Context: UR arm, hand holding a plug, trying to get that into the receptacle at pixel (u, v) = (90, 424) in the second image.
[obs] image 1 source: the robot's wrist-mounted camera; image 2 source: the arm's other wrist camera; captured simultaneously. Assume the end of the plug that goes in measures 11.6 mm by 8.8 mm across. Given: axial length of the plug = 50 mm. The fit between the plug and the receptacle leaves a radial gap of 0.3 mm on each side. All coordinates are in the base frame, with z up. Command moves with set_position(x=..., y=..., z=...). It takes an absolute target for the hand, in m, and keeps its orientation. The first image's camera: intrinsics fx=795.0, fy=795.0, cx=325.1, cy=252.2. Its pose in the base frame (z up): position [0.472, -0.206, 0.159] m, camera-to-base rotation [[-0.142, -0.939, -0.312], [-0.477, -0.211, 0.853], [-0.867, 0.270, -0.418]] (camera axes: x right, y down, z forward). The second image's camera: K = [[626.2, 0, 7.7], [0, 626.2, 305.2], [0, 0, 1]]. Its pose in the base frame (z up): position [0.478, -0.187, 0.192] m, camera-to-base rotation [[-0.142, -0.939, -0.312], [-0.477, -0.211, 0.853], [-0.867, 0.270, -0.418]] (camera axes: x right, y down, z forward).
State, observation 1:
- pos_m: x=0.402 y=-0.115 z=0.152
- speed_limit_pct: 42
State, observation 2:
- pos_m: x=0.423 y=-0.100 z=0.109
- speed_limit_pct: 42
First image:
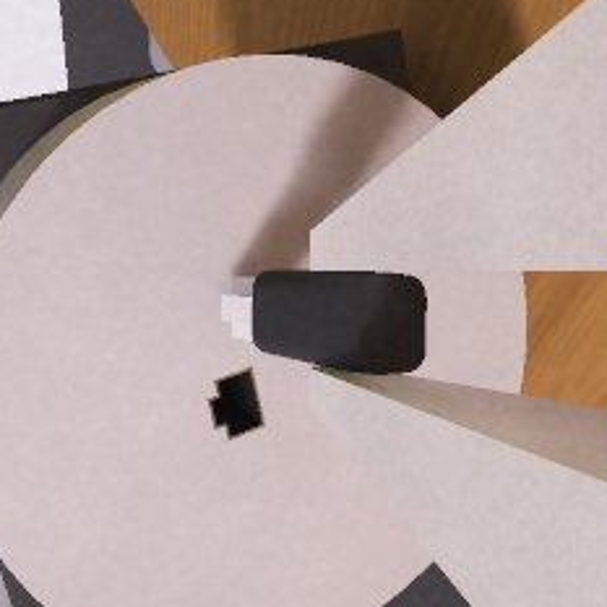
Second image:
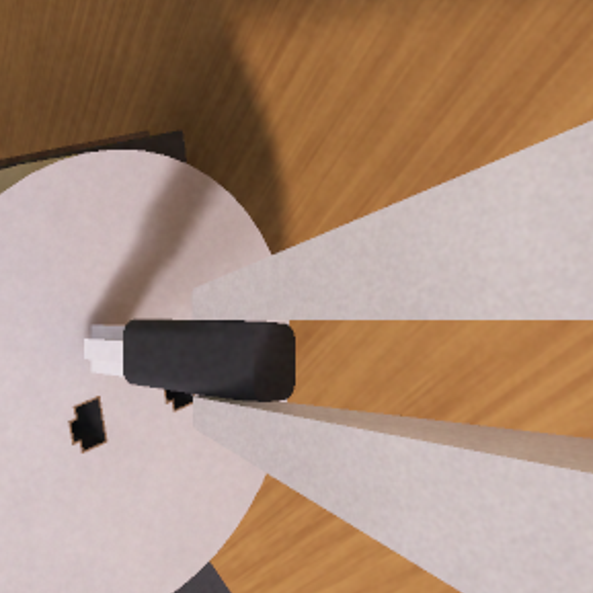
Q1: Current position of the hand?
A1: x=0.423 y=-0.100 z=0.109
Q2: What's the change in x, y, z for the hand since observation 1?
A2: x=0.021 y=0.015 z=-0.043
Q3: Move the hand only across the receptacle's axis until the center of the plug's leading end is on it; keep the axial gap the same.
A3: set_position(x=0.403, y=-0.102, z=0.114)
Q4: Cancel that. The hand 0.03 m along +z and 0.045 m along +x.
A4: set_position(x=0.468, y=-0.100, z=0.139)
